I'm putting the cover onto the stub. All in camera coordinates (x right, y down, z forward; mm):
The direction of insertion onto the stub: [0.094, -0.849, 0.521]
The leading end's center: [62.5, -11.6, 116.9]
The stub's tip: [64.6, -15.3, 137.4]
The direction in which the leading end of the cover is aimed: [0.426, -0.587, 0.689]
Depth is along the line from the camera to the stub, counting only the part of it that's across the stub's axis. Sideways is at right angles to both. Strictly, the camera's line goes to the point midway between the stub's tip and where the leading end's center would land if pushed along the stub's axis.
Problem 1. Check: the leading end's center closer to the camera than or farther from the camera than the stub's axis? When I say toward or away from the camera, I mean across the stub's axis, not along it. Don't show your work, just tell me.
Closer
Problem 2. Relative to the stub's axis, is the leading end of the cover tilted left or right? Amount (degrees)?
Right, 9.5°
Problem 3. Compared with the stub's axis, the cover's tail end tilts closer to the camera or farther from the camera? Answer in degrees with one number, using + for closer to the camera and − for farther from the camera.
24.6
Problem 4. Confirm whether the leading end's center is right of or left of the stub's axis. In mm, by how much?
Right, 7 mm
